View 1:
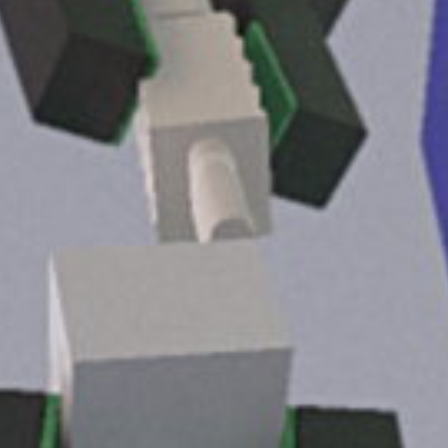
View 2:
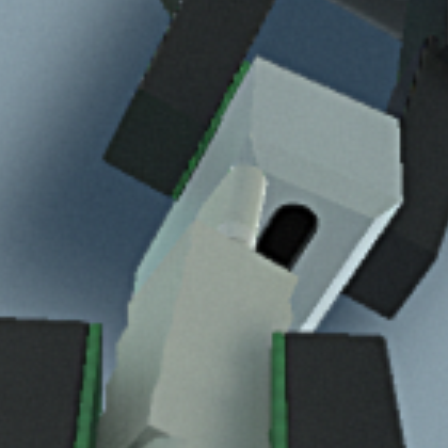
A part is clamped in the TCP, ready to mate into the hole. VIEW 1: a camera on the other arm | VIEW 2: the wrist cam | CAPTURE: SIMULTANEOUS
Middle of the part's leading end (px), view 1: (232, 262)
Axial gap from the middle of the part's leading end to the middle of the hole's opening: 2.1 mm
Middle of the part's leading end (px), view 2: (232, 197)

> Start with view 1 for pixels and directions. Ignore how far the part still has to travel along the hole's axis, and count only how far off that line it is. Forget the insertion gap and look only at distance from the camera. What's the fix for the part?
Move it away from the camera.

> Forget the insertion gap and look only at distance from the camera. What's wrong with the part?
Too close to the camera.
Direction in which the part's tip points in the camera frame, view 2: [0.16, -0.70, 0.70]
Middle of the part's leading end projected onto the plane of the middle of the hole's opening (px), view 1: (237, 275)
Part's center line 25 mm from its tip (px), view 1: (200, 143)
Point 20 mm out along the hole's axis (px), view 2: (275, 359)
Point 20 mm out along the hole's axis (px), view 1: (121, 205)

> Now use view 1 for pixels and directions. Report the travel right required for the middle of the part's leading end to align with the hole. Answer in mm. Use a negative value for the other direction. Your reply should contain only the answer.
-9.0

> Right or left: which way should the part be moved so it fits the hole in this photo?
left

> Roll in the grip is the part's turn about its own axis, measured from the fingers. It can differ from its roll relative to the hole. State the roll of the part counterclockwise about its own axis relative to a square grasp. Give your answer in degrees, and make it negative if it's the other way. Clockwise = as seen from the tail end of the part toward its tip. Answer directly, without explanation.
-28
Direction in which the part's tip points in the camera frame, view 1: [0.12, 0.62, -0.77]

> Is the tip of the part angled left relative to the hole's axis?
Yes

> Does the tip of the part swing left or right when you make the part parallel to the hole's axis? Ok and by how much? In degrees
2° right
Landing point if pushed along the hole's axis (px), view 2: (233, 186)
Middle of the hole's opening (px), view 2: (281, 243)
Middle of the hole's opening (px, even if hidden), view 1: (151, 317)

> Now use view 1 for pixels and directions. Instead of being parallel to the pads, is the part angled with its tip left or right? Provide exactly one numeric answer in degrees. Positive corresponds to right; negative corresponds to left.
-7

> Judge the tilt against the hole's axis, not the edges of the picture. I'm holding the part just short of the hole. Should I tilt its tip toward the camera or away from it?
Away from the camera.

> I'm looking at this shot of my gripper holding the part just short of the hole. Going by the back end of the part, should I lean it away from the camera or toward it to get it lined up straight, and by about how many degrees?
Toward the camera, 4°

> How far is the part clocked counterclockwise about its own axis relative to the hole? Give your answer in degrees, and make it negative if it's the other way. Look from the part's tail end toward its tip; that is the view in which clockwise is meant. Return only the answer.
-6

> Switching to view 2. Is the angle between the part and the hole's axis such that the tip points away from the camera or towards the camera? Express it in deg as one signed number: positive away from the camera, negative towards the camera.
-2

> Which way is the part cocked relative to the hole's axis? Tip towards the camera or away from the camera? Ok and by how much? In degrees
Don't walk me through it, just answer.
2° towards

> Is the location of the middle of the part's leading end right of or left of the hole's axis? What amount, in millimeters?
5.7 mm left

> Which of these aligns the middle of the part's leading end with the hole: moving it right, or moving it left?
Right
